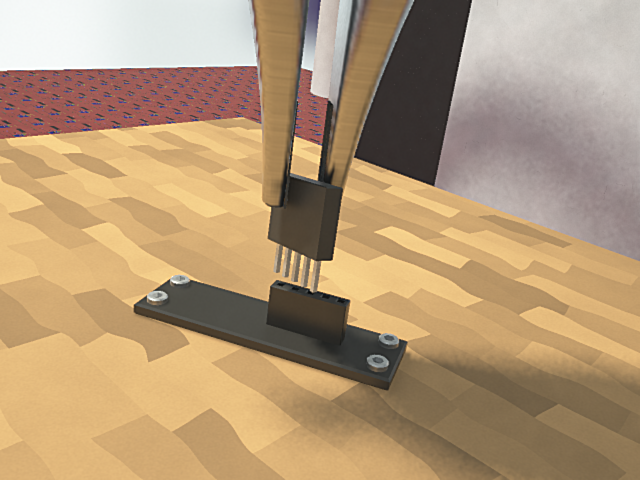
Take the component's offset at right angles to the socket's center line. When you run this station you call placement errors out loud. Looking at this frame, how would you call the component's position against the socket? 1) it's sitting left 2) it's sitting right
1
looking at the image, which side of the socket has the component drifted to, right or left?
left
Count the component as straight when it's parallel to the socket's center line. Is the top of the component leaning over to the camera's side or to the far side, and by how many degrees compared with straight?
To the far side, 11 degrees.
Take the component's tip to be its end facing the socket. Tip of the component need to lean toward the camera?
No
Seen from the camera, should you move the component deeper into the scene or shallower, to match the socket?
Deeper
